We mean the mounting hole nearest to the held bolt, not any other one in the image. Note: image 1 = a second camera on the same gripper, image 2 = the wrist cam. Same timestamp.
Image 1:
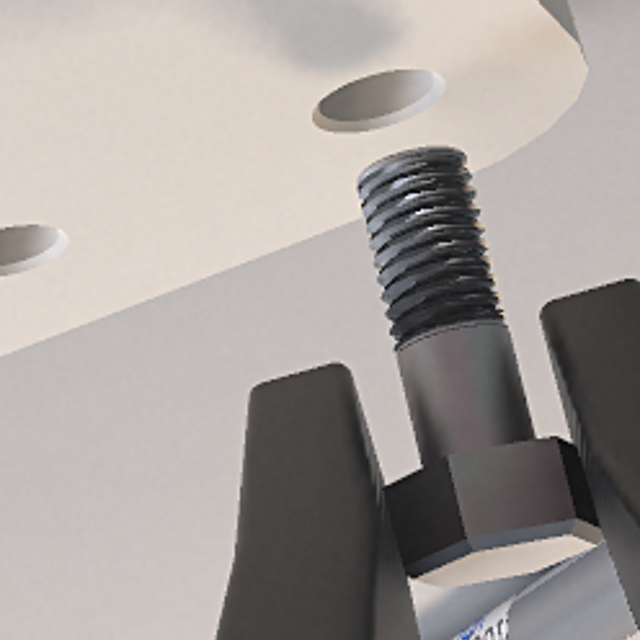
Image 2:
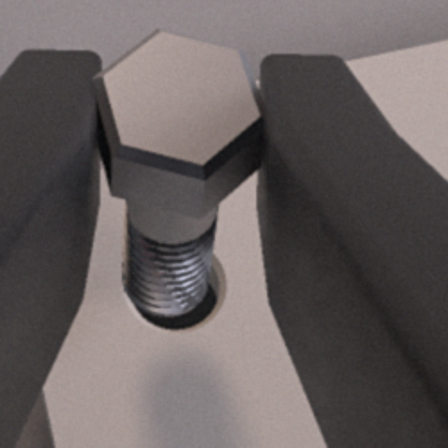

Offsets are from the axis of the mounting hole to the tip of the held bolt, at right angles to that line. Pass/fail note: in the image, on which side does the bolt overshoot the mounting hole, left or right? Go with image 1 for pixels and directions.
Right
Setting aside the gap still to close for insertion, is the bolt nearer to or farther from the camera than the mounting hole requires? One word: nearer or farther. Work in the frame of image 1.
nearer
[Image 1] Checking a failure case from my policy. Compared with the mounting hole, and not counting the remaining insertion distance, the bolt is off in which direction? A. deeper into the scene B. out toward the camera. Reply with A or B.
B
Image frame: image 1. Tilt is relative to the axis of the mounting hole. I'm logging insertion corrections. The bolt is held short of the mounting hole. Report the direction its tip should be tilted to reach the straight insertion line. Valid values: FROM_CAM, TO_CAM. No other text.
FROM_CAM
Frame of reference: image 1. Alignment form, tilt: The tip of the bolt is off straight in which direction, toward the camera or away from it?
The tip is off straight by 2° toward the camera.
